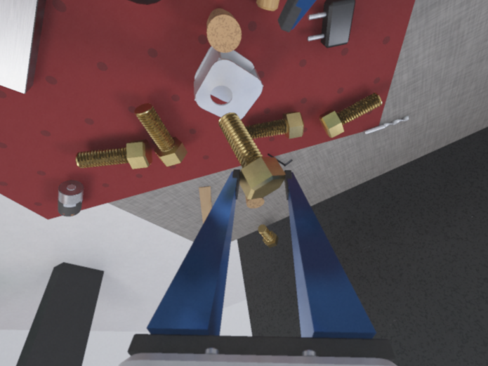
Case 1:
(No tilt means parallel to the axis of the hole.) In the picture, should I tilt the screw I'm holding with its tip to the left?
No

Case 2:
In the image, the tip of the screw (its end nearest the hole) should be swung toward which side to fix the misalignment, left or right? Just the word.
right

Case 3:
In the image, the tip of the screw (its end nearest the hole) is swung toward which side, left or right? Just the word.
left

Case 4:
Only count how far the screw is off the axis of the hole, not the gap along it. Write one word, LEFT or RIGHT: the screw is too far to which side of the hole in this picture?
RIGHT

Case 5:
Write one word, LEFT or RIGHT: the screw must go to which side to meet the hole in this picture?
LEFT

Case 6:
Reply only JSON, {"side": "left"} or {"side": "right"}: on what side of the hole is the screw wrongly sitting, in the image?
{"side": "right"}

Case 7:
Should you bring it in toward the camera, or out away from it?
In toward the camera

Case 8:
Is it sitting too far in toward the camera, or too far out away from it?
Too far out away from it

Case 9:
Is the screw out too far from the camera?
Yes

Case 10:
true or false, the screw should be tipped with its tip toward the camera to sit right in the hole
false

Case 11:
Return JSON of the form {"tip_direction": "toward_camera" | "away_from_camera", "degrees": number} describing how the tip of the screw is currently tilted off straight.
{"tip_direction": "toward_camera", "degrees": 16}
